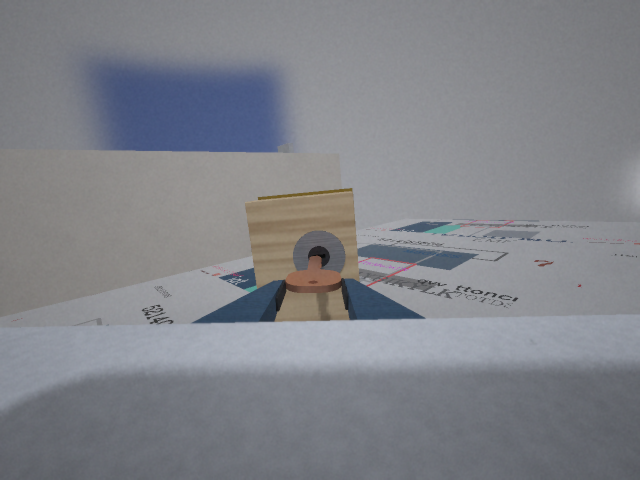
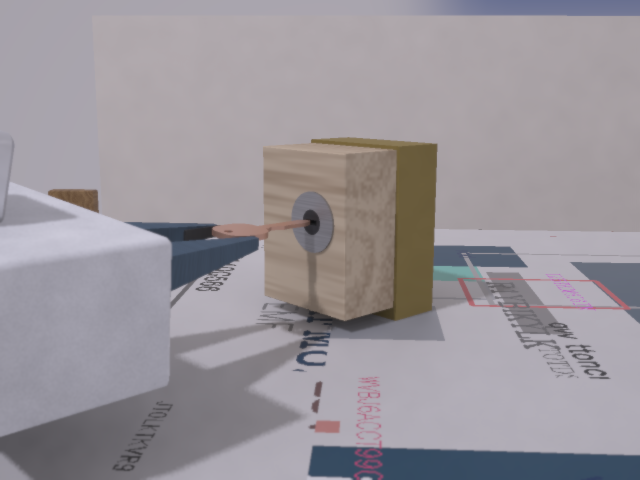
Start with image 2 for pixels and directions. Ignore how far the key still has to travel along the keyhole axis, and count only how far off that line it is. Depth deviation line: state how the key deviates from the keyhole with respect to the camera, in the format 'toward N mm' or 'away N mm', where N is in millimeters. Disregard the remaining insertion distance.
away 1.8 mm
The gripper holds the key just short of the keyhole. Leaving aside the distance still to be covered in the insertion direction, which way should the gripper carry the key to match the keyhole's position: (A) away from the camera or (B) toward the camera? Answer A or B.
B
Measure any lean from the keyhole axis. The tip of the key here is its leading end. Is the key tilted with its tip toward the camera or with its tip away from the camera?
It's tilted 3° with its tip away from the camera.
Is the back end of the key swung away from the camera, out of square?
No
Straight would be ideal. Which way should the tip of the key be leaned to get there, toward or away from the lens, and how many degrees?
Toward the lens, 3°
